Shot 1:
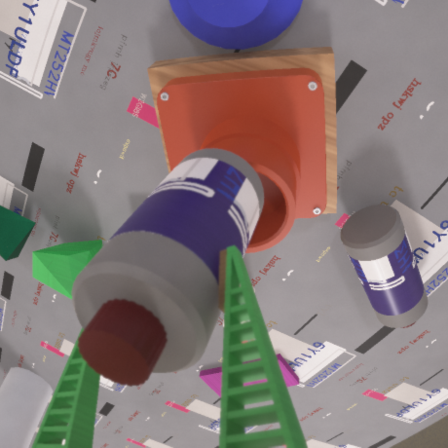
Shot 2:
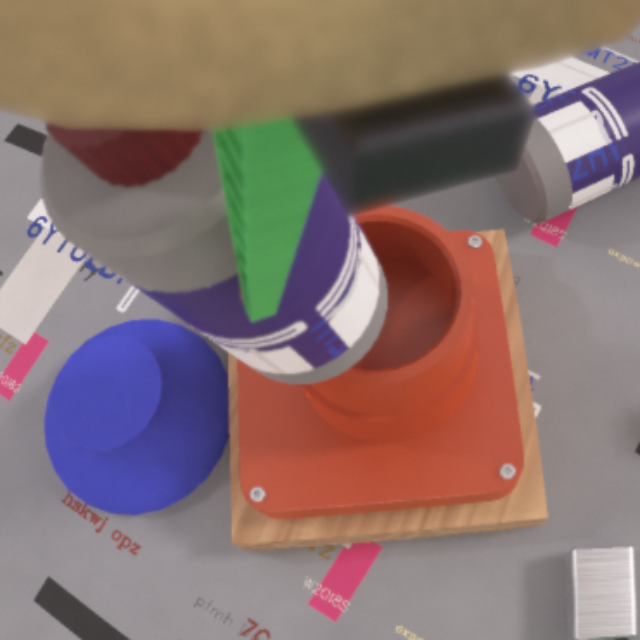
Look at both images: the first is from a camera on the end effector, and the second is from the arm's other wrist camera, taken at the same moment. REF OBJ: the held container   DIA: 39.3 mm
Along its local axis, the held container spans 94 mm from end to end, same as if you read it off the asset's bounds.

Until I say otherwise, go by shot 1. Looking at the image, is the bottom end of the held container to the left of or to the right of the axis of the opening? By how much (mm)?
left, 10.9 mm
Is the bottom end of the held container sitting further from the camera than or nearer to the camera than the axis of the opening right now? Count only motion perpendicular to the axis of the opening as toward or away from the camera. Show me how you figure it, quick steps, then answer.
Shot 1: leading end at (218, 191), opening at (239, 210)
Shot 2: leading end at (307, 305), opening at (372, 290)
Let g be the gap along the axis, d the offset away from shot 1's camera, and s the offset to the right in shot 1
s ≈ -10.9 mm
In shot 1 it looks -5.7 mm out along the axis: 0.58 g + 0.82 d + 0.04 s = -5.7
In shot 2 it looks -0.1 mm out along the axis: 0.45 g - 0.39 d + 0.8 s = -0.1
Solving: g = 8.4 mm, d = -12.4 mm
Answer: nearer
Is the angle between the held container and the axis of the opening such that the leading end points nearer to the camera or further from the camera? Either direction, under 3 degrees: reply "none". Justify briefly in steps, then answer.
Leading end at (218, 191)
50 mm back along its center line: (175, 259)
If it were straight, that would be at (192, 273)
The difference has a component of 7.8 px nearer to the camera
At about 2.24 px/mm, that's 7.8 / 2.24 = 3.5 mm
Its back end leans asin(3.5 / 50) = 4° that way, so its leading end points further from the camera
Answer: further
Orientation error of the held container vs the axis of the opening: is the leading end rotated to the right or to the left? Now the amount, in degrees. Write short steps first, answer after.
Leading end at (218, 191)
50 mm back along its center line: (175, 259)
If it were straight, that would be at (192, 273)
The difference has a component of 20.2 px to the left
At about 3.14 px/mm, that's 20.2 / 3.14 = 6.4 mm
Its back end leans asin(6.4 / 50) = 7° that way, so its leading end points to the right
Answer: right, 7 degrees
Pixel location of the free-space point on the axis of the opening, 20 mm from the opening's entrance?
(233, 237)
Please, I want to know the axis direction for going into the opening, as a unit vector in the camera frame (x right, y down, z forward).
[0.14, -0.53, 0.84]
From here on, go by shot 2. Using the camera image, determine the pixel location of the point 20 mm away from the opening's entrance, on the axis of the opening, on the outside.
(363, 250)
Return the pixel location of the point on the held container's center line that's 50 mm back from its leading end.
(228, 217)
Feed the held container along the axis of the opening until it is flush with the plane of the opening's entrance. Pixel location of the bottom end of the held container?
(313, 319)
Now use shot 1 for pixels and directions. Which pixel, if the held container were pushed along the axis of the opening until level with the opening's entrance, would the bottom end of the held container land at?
(221, 181)
